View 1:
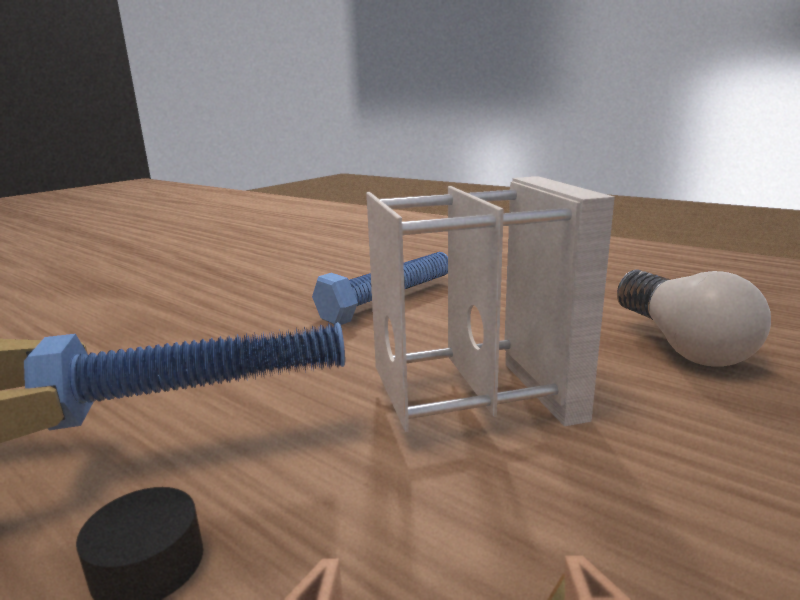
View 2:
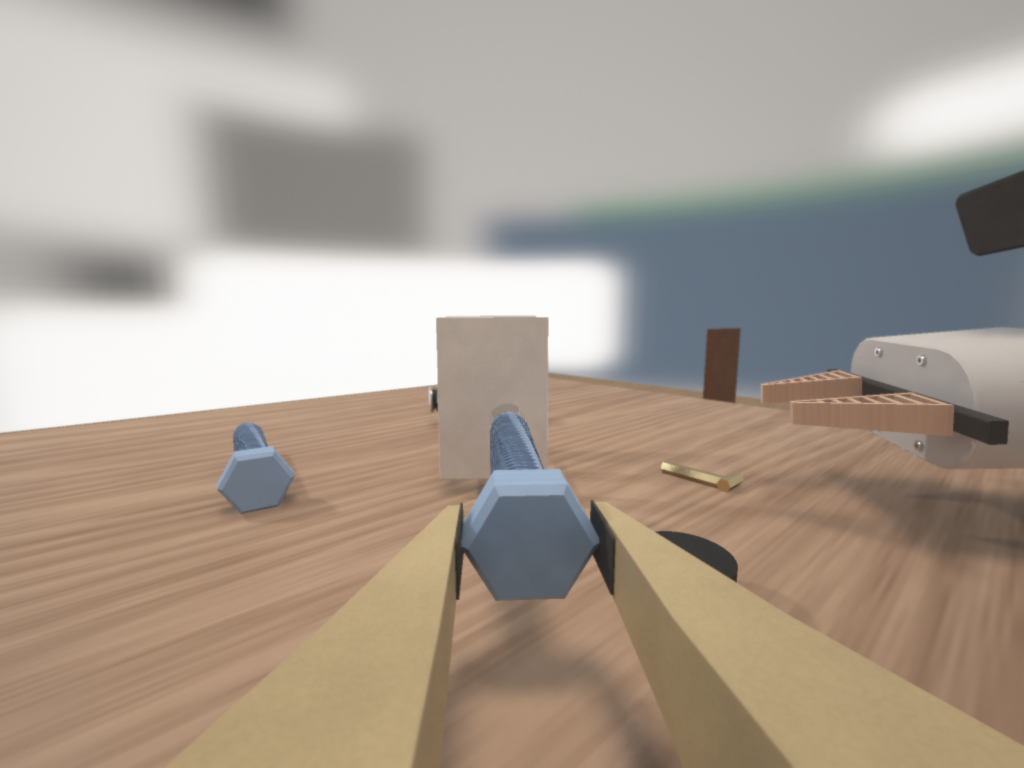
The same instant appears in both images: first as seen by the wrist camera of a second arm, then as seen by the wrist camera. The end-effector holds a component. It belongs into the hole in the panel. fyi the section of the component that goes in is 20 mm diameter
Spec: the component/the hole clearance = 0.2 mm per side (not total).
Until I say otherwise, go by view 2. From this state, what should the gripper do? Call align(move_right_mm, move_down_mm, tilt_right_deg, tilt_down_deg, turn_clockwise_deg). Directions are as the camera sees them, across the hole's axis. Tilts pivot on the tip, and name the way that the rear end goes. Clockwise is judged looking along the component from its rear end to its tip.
align(0.0, 0.2, 0, 0, 0)
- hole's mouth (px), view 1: x=389, y=338
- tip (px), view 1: x=341, y=344
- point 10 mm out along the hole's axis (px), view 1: x=367, y=341
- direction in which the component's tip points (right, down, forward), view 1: [0.97, -0.11, 0.21]
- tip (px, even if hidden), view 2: x=509, y=430
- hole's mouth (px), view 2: x=507, y=421
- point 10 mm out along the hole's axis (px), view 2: x=507, y=425
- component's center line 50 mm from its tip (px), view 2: x=514, y=461
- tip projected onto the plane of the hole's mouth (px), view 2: x=507, y=420
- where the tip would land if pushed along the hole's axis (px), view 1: x=389, y=338
